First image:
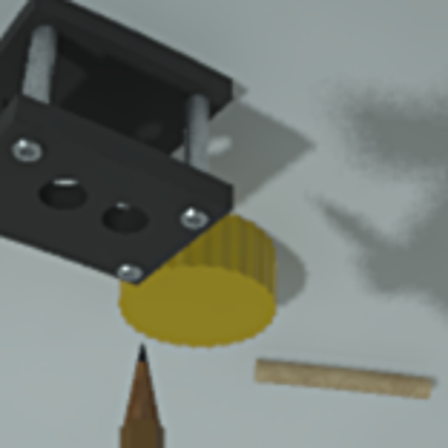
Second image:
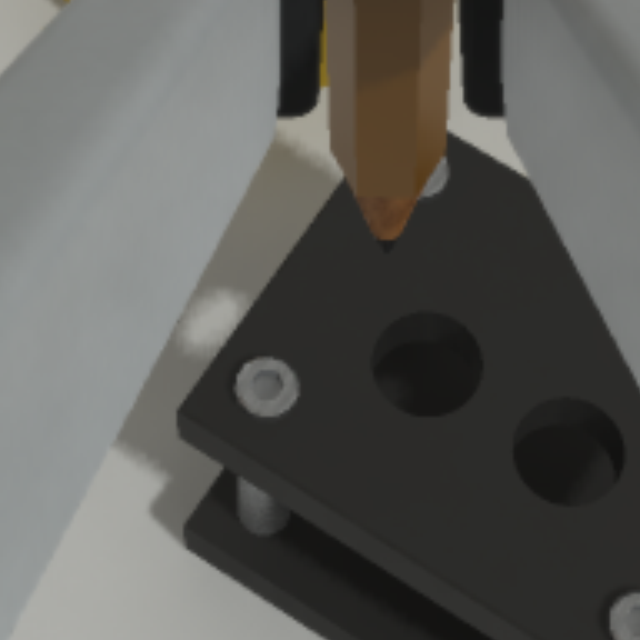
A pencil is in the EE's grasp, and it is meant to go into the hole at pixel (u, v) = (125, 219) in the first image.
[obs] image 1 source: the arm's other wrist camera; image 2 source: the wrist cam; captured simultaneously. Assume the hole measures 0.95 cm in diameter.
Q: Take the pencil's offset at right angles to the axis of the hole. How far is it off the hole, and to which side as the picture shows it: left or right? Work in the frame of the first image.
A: 4.8 mm to the right
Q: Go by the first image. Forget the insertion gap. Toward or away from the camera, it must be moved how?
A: Away from the camera
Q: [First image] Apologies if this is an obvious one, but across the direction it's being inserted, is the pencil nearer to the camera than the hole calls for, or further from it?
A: nearer
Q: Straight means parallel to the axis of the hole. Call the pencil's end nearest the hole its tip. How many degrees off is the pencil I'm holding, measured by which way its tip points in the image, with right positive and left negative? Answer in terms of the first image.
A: -2°
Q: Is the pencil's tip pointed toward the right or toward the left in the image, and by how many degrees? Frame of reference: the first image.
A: Toward the left, 2°
